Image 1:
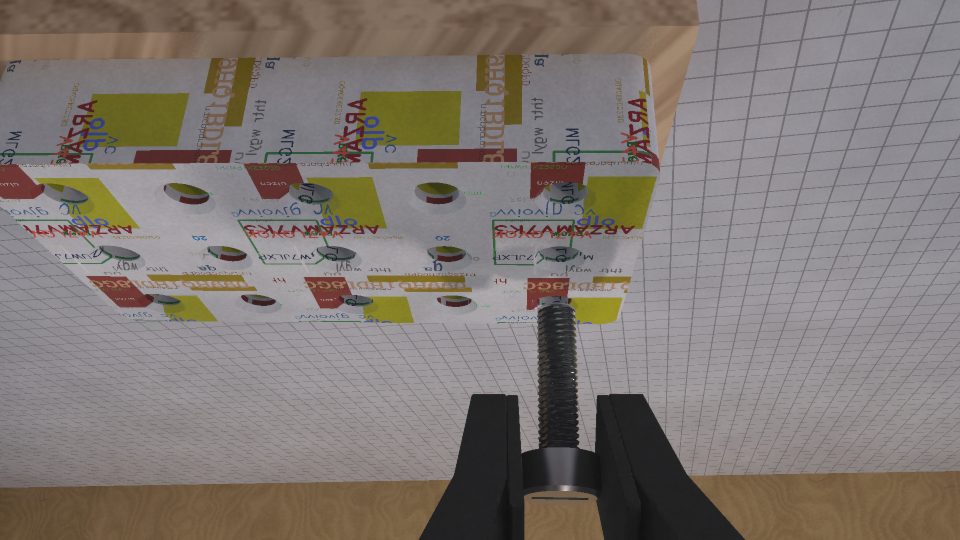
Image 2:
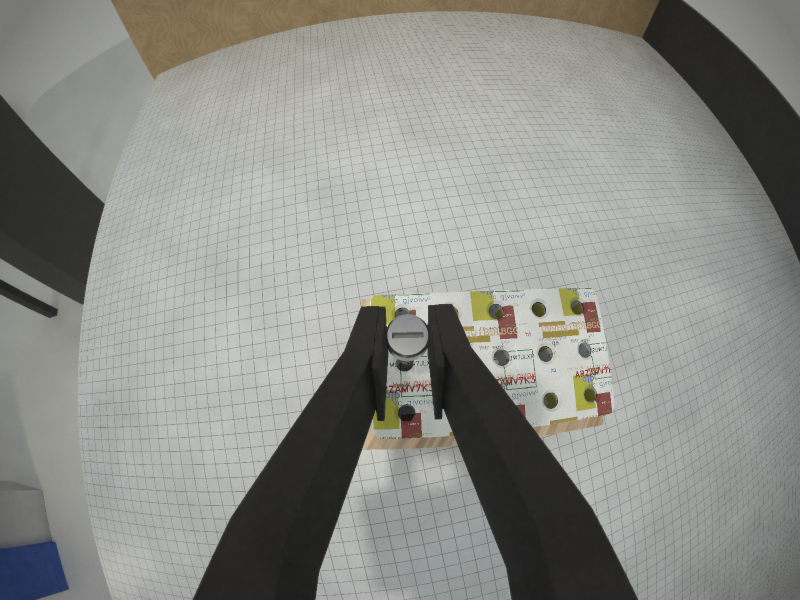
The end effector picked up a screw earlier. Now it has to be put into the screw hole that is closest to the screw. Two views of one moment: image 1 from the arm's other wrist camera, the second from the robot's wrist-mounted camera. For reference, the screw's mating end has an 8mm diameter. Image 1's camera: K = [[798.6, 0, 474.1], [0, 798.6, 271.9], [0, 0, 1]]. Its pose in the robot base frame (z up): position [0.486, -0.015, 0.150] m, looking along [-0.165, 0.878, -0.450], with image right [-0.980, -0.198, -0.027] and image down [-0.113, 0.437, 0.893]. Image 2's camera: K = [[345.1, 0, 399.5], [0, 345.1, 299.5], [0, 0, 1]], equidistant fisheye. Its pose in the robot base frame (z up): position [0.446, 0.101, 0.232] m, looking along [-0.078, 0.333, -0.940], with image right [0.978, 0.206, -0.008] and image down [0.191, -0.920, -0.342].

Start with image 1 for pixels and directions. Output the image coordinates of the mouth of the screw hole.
(559, 259)
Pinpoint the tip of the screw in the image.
(556, 309)
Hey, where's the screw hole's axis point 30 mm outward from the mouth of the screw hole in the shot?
(562, 396)
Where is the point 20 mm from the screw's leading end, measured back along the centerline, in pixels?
(558, 404)
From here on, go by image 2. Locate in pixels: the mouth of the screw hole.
(404, 362)
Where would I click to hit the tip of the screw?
(406, 356)
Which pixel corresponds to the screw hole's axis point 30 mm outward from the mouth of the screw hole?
(405, 349)
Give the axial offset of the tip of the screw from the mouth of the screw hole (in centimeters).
1.1
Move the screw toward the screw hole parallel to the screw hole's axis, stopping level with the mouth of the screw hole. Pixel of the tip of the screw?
(406, 360)
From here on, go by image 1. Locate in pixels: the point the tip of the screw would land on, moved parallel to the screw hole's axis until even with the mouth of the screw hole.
(555, 261)
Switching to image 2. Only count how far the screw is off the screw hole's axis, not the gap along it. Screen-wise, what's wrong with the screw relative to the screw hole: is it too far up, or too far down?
It's too far up on the screen.
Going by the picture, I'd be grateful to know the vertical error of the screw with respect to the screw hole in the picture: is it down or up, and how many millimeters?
Up, 1 mm
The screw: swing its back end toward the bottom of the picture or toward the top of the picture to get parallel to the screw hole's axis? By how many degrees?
0.0 degrees
